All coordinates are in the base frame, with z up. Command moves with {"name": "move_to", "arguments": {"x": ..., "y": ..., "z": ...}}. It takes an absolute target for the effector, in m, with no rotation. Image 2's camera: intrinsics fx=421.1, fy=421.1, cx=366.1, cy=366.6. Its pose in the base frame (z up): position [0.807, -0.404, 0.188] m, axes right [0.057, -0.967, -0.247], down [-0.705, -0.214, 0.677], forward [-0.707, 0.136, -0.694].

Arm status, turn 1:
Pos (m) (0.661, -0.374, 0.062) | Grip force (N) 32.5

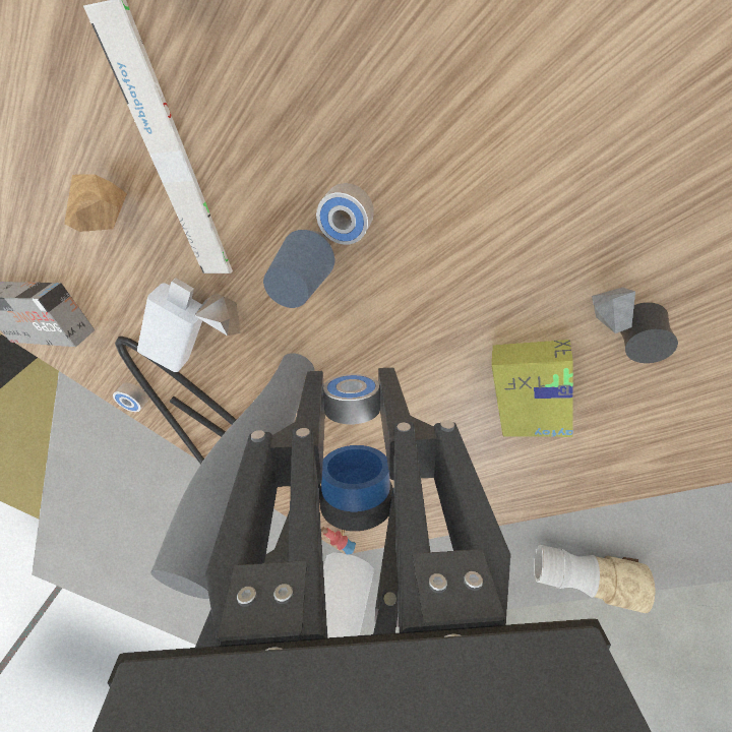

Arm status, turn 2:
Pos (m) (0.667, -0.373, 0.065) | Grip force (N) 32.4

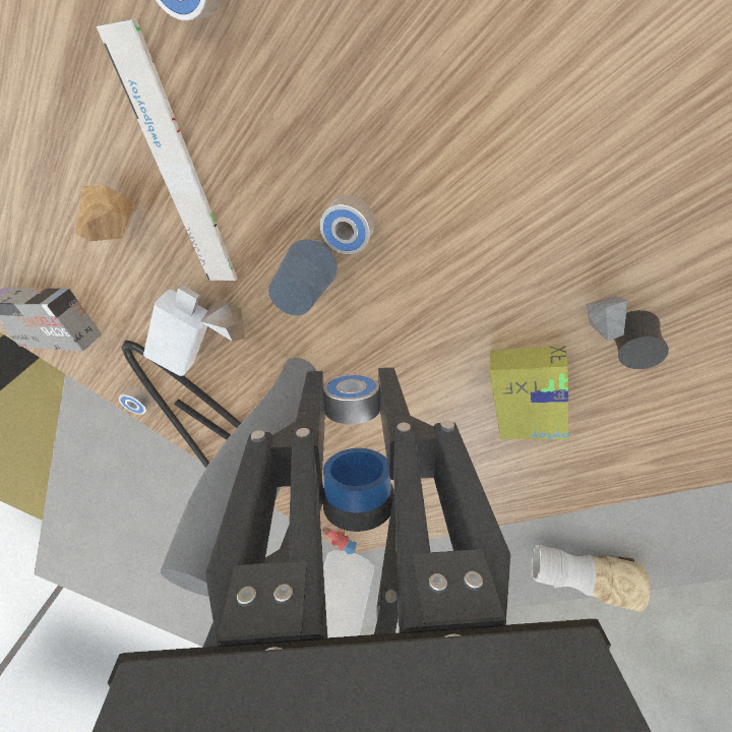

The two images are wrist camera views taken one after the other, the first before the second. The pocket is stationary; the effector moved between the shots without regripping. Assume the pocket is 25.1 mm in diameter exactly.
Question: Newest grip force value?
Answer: 32.4 N

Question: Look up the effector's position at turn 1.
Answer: (0.661, -0.374, 0.062)
